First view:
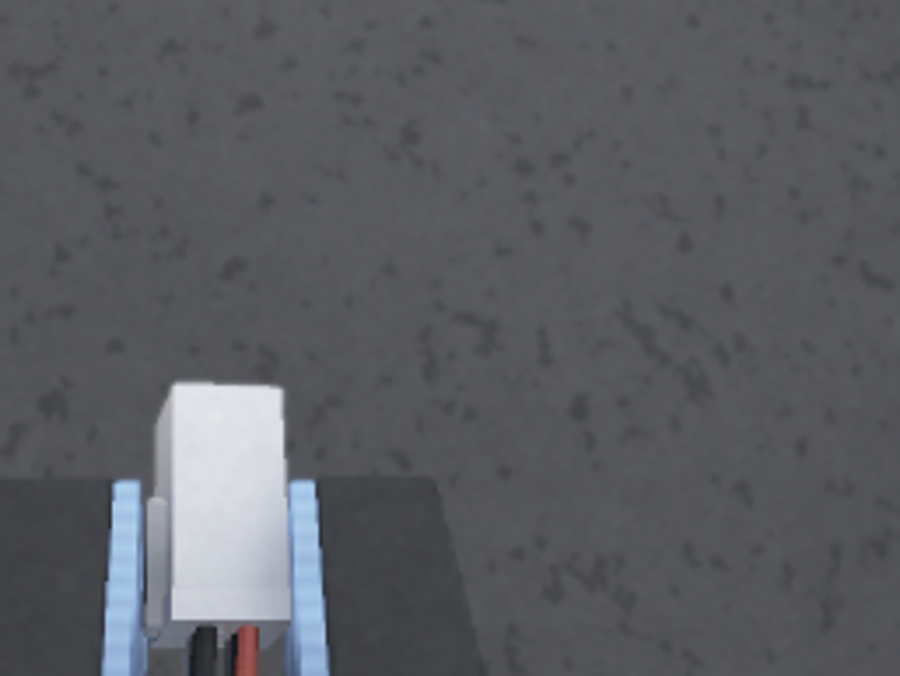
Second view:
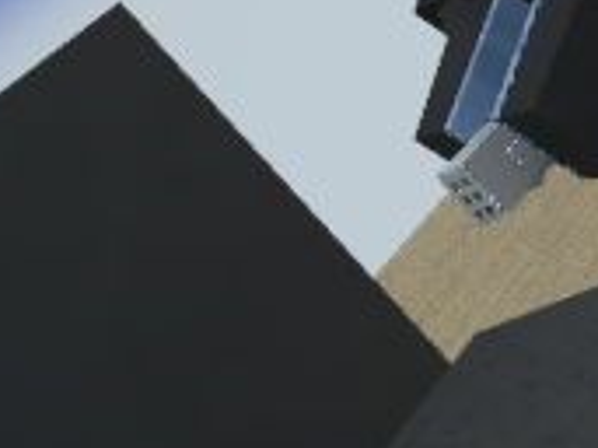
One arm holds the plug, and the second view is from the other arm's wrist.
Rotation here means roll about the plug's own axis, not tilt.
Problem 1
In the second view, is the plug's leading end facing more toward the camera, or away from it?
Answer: Toward

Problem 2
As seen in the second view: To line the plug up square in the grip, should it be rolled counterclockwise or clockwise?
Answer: Clockwise
